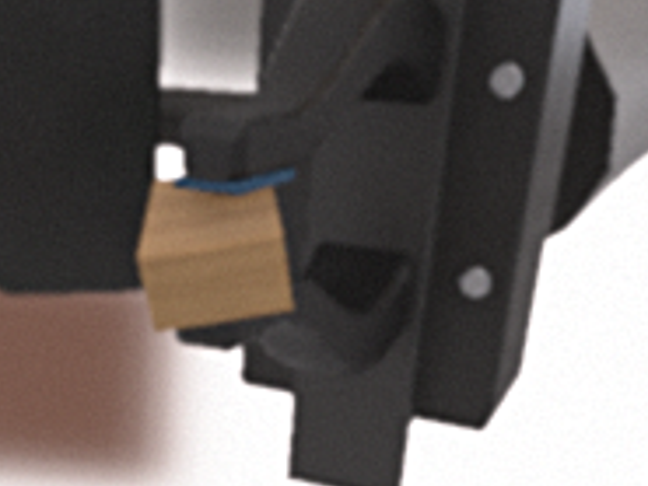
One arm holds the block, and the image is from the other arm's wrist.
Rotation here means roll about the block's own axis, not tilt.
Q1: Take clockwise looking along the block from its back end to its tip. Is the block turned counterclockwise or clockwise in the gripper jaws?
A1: clockwise
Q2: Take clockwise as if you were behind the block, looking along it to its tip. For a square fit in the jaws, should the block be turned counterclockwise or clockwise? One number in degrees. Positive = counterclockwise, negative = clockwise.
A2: 13
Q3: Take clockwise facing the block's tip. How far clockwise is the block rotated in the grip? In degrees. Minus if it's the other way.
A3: -13
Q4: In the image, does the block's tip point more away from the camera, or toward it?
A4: toward
